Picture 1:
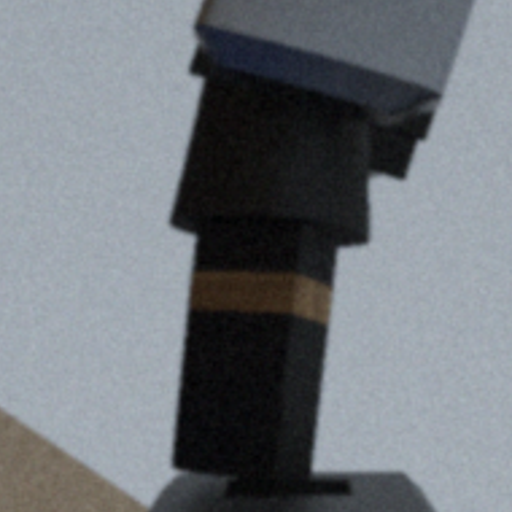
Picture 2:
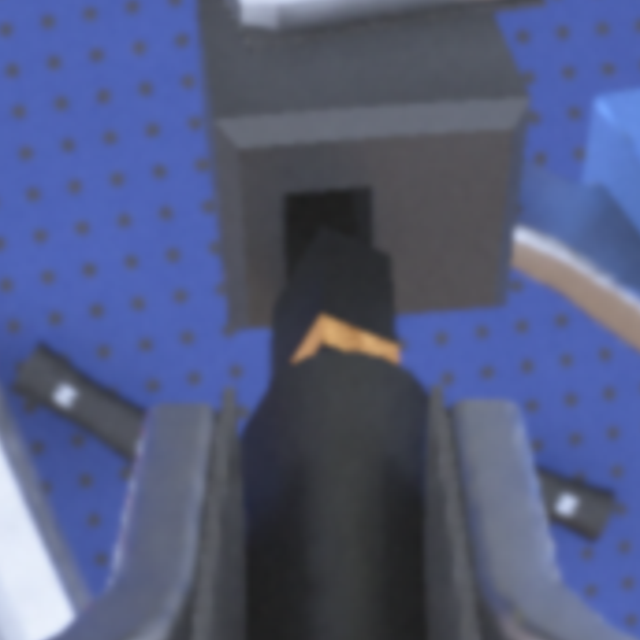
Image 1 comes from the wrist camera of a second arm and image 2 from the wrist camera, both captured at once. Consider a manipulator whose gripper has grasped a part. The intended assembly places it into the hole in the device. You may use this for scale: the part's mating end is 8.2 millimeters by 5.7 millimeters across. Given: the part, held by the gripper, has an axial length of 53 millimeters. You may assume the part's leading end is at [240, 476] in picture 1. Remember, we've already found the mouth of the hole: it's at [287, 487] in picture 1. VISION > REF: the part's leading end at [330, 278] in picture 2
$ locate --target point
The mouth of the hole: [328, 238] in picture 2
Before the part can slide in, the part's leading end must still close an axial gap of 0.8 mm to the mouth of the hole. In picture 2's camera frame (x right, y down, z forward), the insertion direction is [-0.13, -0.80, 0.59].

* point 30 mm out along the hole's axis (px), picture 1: [282, 60]
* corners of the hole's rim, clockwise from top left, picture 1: [227, 479], [347, 478], [353, 495], [221, 496]
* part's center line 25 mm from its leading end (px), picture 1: [280, 131]
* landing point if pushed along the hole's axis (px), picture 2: [329, 271]
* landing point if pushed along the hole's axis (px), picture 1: [241, 487]
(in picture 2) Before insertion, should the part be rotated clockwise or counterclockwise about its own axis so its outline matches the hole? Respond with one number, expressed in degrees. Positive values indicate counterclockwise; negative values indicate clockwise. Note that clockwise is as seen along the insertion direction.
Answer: 28
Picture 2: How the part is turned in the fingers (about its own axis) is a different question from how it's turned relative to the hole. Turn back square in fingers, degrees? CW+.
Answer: -28°
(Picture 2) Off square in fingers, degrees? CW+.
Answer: +28°
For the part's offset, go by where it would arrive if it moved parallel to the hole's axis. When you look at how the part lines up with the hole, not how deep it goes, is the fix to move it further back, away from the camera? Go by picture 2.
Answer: No
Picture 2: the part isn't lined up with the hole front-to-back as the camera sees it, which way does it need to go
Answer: forward, toward the camera
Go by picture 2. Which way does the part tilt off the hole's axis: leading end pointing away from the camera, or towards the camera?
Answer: away
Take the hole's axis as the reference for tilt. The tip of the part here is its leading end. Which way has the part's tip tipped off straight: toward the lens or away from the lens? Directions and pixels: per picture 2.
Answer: Away from the lens, by 8°.
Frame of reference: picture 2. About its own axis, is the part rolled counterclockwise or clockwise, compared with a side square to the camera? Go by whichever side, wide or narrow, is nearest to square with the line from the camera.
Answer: clockwise
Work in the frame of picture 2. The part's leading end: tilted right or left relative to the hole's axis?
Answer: right
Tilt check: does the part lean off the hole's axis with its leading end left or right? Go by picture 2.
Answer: right
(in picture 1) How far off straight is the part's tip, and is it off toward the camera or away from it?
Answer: 7°, toward the camera
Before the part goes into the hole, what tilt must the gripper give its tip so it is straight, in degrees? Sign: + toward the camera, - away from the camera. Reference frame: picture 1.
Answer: -7°
